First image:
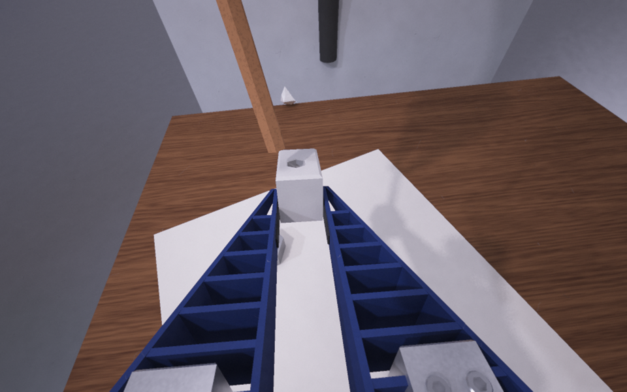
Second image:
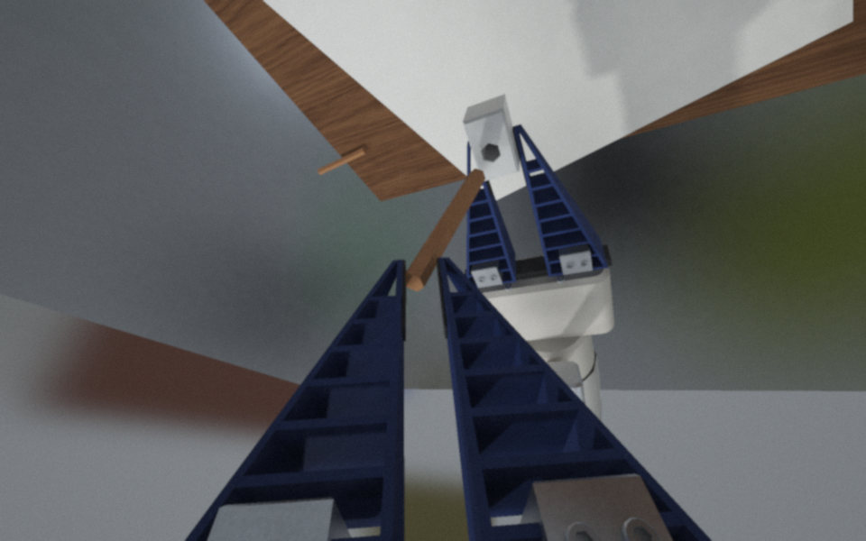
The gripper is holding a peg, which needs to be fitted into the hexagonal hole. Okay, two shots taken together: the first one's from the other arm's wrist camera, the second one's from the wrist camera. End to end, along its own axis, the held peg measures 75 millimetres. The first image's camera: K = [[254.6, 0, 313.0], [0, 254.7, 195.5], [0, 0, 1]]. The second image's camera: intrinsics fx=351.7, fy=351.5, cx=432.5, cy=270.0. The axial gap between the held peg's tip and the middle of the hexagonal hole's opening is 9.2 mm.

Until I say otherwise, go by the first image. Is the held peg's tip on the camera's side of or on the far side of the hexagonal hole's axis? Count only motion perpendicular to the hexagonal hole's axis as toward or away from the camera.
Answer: Camera's side
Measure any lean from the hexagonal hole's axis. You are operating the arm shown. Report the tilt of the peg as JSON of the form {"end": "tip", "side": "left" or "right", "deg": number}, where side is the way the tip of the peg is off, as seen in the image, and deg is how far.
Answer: {"end": "tip", "side": "right", "deg": 11.6}
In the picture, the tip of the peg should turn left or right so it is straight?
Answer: left
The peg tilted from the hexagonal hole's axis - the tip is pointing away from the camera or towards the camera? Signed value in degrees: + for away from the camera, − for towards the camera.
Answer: -2.1
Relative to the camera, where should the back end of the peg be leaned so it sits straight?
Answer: Toward the camera
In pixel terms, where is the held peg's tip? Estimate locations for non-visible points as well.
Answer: (277, 149)
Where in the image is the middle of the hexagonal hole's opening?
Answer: (296, 163)
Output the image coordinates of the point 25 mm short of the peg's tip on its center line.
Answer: (256, 85)
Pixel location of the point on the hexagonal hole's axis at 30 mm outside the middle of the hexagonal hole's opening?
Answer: (291, 92)
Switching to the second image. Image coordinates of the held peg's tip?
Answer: (477, 176)
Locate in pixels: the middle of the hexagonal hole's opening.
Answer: (490, 152)
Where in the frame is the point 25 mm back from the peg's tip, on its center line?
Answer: (460, 203)
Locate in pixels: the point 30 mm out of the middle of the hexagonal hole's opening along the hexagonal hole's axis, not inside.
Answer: (486, 182)
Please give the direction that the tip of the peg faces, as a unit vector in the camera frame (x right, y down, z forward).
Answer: [0.37, -0.65, 0.66]
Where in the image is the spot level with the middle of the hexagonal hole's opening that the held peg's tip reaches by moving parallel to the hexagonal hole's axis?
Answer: (479, 167)
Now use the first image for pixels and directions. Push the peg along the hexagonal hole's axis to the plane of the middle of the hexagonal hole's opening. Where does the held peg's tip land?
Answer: (279, 169)
